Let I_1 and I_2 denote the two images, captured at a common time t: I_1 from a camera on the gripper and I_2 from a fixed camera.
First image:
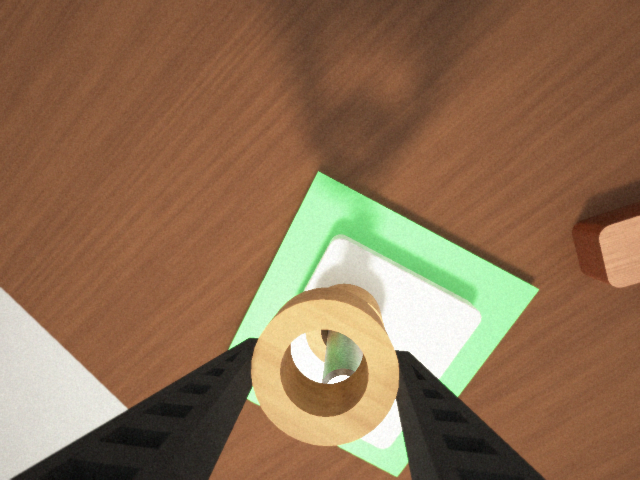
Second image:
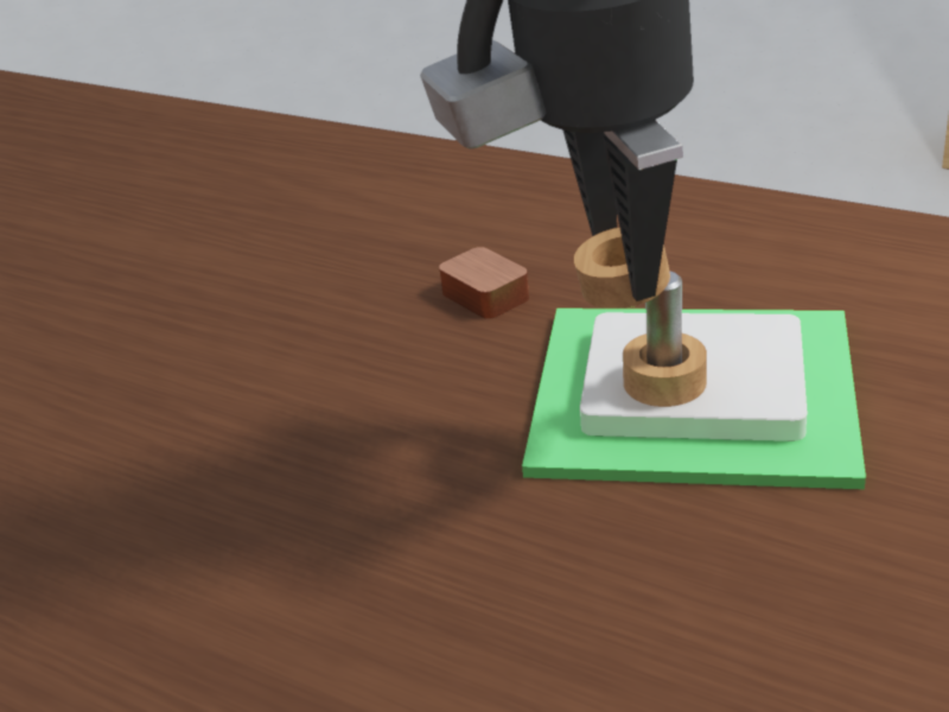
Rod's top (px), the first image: x=344, y=392
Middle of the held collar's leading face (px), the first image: x=326, y=347
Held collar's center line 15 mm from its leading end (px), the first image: x=324, y=368
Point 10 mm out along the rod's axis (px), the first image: x=343, y=413
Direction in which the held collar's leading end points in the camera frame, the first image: [0.07, -0.03, 1.00]
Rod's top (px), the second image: x=663, y=277
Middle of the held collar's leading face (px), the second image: x=625, y=283
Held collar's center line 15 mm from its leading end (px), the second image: x=619, y=256
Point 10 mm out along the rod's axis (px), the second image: x=663, y=259
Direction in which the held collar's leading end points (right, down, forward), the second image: [0.26, 0.79, 0.56]
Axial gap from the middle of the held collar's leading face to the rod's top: 6.1 mm
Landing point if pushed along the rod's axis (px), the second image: x=626, y=294
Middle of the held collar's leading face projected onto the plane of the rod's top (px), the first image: x=327, y=338

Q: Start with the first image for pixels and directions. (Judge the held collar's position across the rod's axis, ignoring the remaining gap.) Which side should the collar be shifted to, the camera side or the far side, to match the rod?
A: The far side, 21.3 mm.

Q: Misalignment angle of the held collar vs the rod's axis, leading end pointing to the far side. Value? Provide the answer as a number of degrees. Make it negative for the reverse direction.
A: 10

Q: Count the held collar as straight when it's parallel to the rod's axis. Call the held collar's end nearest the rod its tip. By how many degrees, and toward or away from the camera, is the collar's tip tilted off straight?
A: 10 degrees, away from the camera.

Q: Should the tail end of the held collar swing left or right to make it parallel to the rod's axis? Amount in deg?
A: Left, 1°

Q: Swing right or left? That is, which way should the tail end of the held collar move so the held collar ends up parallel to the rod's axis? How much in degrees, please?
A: Left, 1°

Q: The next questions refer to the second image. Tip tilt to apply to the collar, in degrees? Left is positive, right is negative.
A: +9°

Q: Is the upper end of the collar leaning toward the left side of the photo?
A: Yes
